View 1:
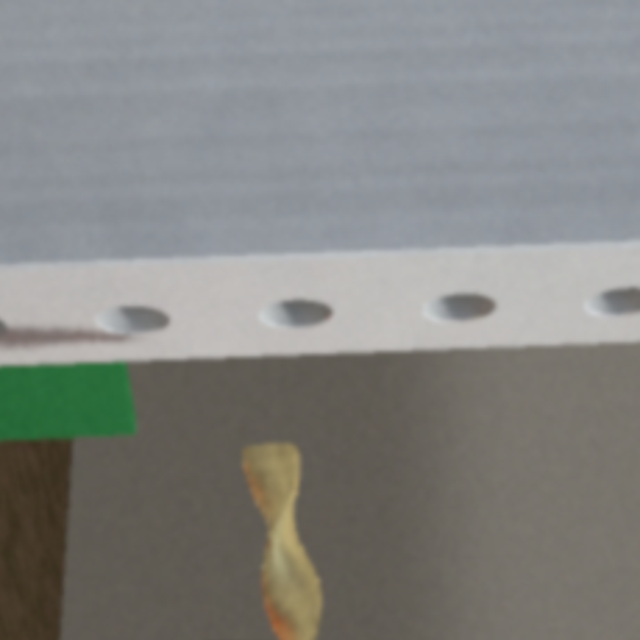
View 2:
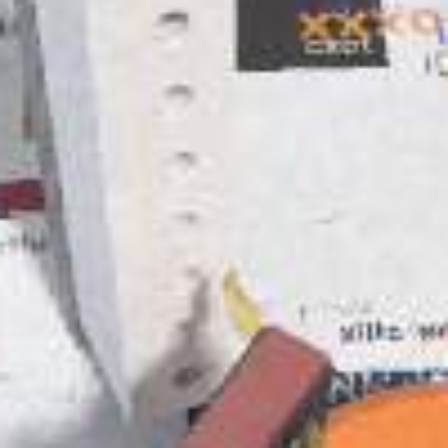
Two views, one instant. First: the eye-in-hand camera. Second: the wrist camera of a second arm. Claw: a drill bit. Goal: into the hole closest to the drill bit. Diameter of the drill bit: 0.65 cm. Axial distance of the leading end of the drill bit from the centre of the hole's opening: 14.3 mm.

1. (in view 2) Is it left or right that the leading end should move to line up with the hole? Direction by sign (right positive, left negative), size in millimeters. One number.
-3.7

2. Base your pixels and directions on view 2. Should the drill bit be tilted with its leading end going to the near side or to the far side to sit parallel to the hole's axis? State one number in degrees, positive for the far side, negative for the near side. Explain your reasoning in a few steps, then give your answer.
If it were straight, the drill bit would be seen about 56° from end-on
It's seen about 49° from end-on
Its back end leans 56 - 49 = 7° to the near side, so its leading end points to the far side
Answer: -7

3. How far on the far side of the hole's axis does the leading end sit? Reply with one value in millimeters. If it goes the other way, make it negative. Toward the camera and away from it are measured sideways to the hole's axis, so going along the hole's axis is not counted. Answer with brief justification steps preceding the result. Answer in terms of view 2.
View 2: leading end at (229, 280), hole at (180, 228)
View 1: leading end at (269, 449), hole at (296, 314)
Let g be the gap along the axis, d the offset away from view 2's camera, and s the offset to the right in view 2
s ≈ 3.7 mm
In view 2 it looks 14.4 mm out along the axis: 0.81 g + 0.59 d = 14.4
In view 1 it looks -3.7 mm across the axis (right is positive): -0.96 d + 0.28 s = -3.7
Solving: g = 14.2 mm, d = 4.9 mm
Answer: 4.9
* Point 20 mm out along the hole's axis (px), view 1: (303, 483)
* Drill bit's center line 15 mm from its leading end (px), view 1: (288, 571)
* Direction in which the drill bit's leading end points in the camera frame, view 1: [-0.15, -0.95, 0.28]
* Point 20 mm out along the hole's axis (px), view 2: (218, 298)
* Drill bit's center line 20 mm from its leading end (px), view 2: (262, 348)
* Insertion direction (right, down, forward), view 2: [-0.40, -0.77, 0.50]
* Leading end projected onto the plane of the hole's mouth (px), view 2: (202, 231)
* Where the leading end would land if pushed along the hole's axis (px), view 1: (265, 332)

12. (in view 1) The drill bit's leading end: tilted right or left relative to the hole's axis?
Left

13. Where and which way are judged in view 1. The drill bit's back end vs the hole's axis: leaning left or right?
Right
